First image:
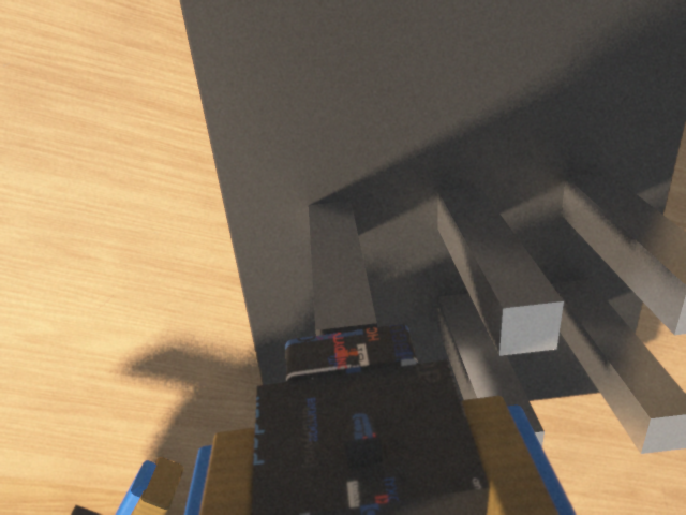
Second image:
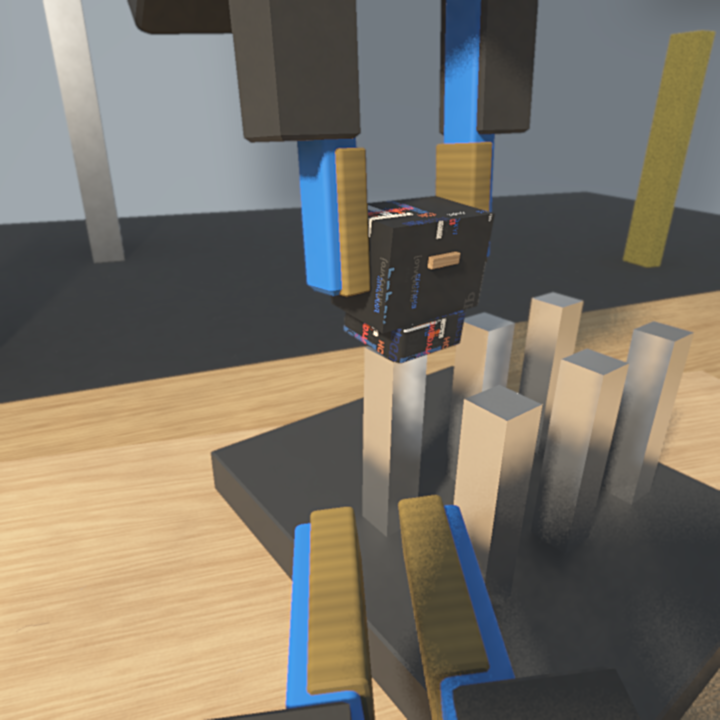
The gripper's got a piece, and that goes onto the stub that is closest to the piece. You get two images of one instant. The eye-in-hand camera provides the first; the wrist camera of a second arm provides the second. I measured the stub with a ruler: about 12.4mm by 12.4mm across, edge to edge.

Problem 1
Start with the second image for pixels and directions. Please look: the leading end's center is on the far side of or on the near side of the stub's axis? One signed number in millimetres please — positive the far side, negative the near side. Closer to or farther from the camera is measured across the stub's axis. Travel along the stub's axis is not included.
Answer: -1.5
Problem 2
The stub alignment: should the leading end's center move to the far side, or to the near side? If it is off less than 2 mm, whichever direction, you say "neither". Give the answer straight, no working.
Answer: neither
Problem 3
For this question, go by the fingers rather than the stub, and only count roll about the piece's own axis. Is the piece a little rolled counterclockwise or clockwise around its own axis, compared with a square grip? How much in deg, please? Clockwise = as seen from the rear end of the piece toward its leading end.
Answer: 0 degrees
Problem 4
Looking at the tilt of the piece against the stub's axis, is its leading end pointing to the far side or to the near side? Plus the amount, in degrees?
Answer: far side, 4 degrees
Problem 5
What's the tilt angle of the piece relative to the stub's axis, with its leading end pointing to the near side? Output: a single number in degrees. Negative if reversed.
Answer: -4
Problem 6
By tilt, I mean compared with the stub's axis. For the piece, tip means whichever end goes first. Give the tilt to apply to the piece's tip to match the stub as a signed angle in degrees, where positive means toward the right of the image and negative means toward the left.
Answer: +4°
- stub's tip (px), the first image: (348, 350)
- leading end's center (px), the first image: (351, 373)
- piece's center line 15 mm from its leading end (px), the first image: (360, 435)
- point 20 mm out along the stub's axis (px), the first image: (358, 423)
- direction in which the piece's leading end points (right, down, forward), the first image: [-0.09, -0.59, 0.80]
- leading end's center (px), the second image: (401, 336)
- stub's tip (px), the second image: (395, 349)
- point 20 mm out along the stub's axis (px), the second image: (398, 279)
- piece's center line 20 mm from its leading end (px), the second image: (410, 266)
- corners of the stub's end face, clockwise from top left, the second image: (364, 347), (398, 337), (427, 351), (393, 362)
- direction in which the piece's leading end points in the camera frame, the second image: [-0.07, 0.88, 0.47]
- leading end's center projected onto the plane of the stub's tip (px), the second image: (401, 351)
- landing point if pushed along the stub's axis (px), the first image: (349, 358)
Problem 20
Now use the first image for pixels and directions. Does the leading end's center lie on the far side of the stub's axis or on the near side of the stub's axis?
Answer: far side
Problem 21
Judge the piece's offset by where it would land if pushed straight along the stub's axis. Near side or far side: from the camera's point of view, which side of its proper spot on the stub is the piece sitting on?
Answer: Far side
